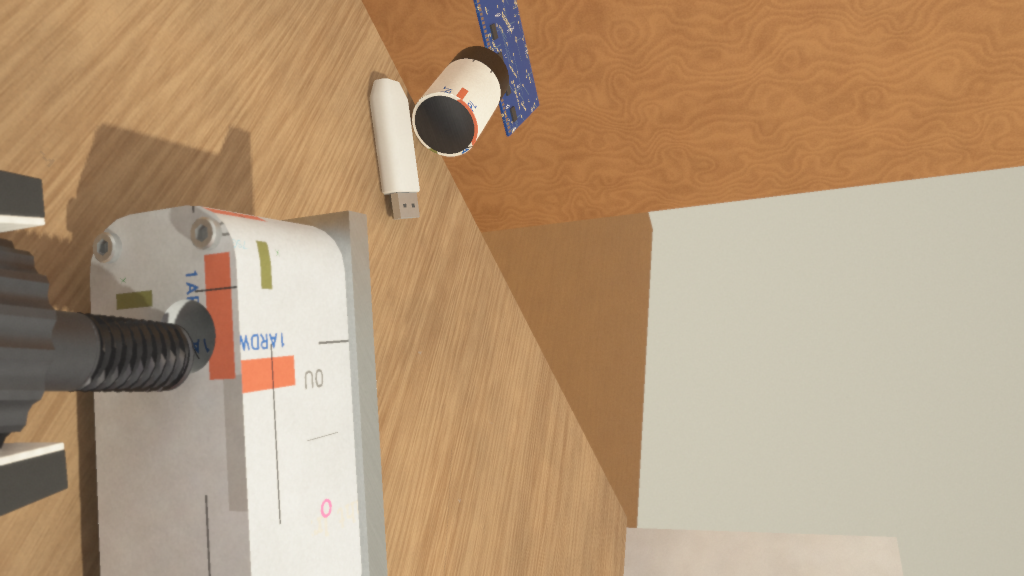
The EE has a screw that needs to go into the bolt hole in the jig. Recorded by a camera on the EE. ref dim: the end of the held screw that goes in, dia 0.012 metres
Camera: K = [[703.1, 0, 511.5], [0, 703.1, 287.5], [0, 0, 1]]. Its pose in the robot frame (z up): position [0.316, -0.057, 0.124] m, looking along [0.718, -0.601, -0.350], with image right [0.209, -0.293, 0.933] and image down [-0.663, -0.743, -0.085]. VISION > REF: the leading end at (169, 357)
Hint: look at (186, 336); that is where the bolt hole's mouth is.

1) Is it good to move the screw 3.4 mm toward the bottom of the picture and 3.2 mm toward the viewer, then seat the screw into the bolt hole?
Not yet. That move goes the wrong way. Tilt the screw's rear end 6.2° toward the bottom of the picture, pivoting on its leading end. Move the screw 3.4 mm toward the top of the picture and 3.2 mm toward the viewer. Then slide it straight in.

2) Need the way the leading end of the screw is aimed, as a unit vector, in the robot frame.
[0.65, -0.76, -0.01]

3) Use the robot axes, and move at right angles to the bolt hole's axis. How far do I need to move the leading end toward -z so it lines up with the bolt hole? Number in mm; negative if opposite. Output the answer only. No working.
-3.2

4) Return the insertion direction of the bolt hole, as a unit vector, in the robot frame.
[0.73, -0.69, 0.00]
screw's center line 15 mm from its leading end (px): (90, 352)
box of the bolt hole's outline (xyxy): [158, 299, 215, 373]
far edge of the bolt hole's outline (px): (158, 338)
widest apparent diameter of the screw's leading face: 68 px
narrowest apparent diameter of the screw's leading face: 51 px

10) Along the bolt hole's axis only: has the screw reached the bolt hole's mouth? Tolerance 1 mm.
yes
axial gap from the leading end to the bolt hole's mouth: 0.7 mm
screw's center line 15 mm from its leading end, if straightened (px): (89, 363)
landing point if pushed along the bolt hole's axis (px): (172, 356)
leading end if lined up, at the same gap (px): (183, 336)
